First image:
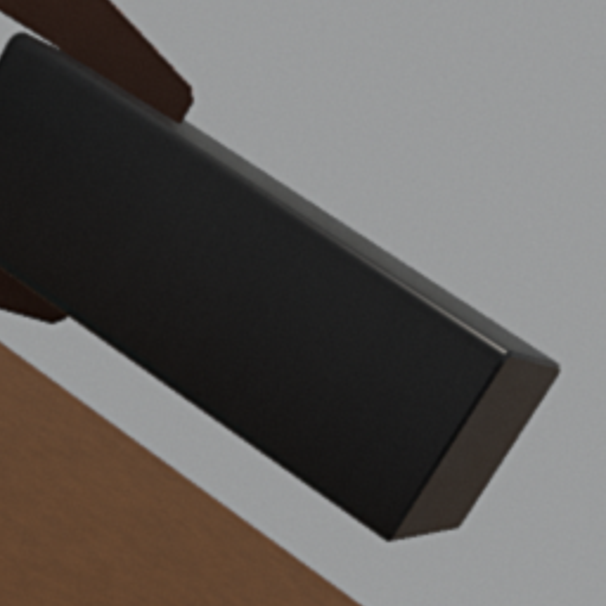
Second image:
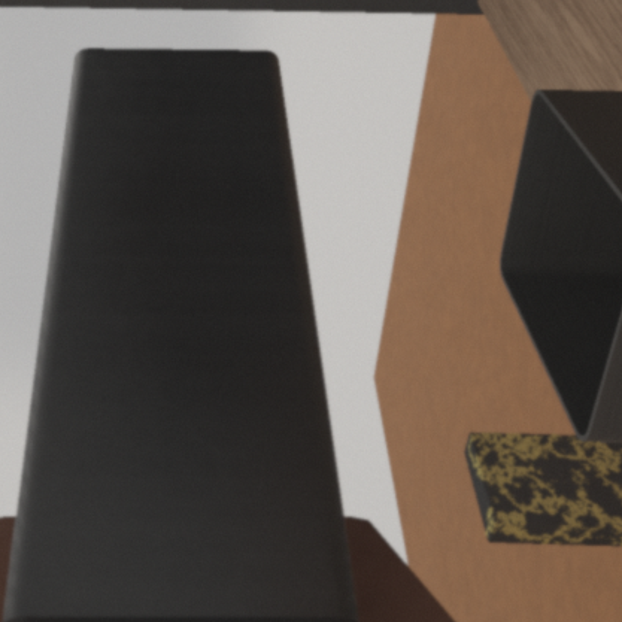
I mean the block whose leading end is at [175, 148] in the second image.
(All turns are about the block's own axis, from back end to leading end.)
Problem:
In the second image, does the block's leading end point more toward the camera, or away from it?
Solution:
Away
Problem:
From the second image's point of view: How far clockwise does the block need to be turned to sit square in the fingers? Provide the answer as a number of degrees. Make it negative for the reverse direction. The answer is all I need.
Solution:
-1
